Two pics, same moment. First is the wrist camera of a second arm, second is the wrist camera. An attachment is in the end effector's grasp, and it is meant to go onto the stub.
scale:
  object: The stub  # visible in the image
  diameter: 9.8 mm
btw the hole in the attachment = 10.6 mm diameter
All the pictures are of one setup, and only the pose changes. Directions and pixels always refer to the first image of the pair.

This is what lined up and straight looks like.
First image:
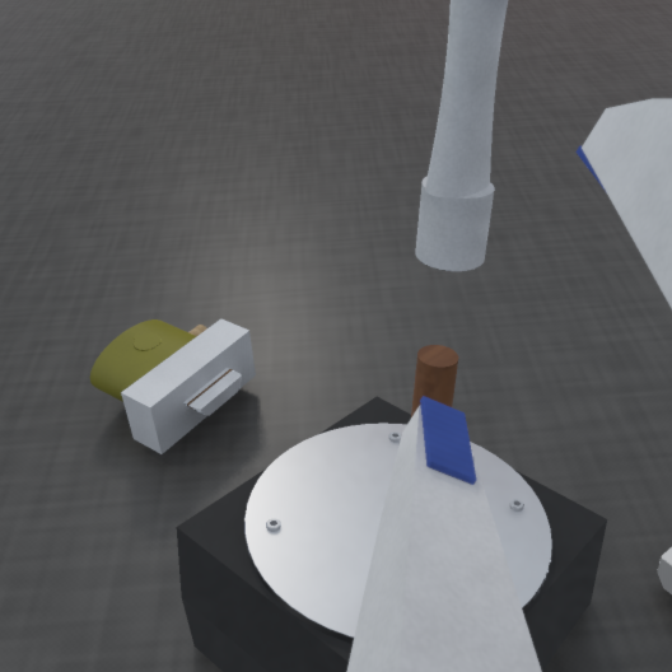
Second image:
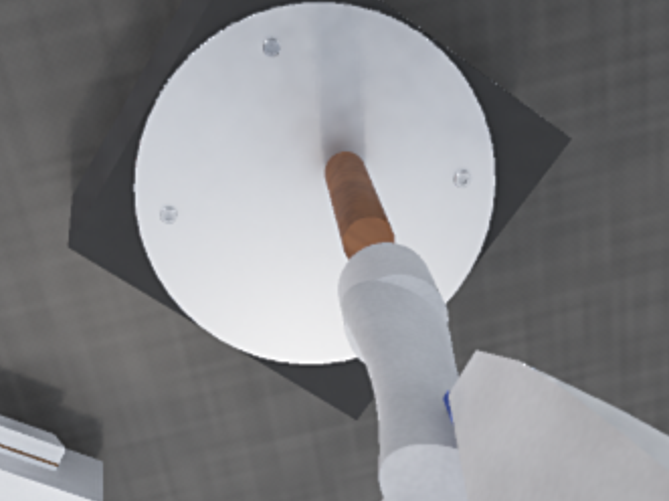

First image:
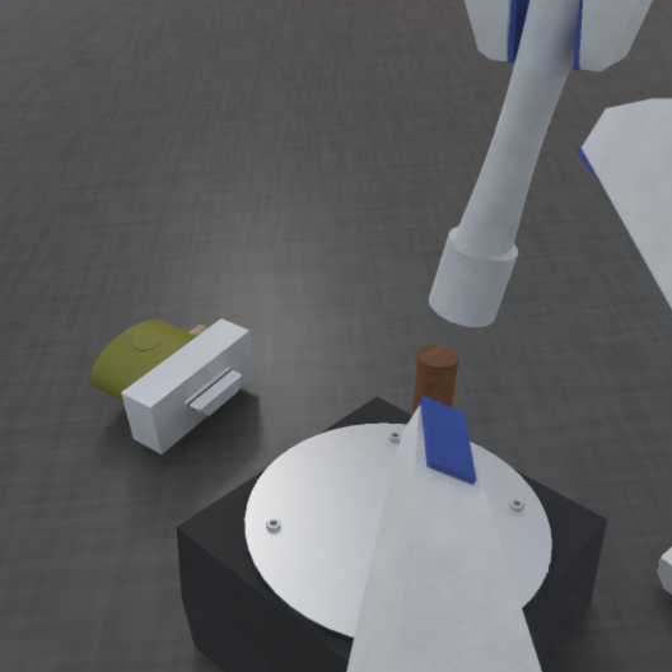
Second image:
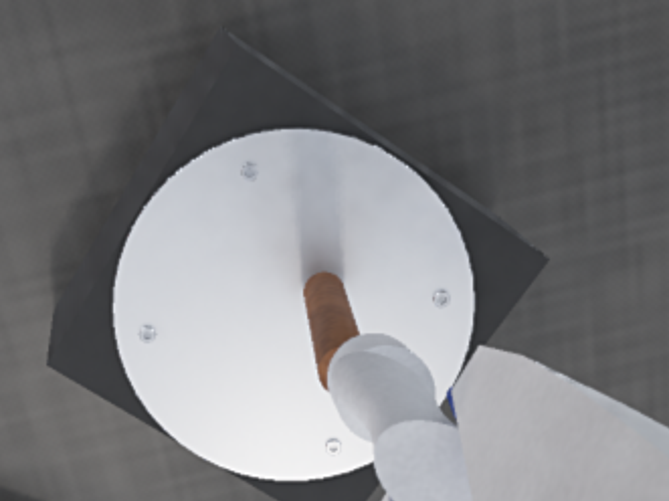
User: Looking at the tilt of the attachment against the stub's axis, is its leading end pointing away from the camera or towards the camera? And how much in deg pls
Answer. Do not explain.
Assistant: 0°

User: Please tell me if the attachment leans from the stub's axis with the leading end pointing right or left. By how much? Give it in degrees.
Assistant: 10° left

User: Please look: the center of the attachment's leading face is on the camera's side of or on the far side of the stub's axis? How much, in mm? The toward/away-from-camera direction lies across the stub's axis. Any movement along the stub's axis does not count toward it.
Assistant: 3.3 mm to the camera's side
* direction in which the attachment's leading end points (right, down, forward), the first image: [-0.22, 0.84, 0.49]
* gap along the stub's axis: 15.1 mm
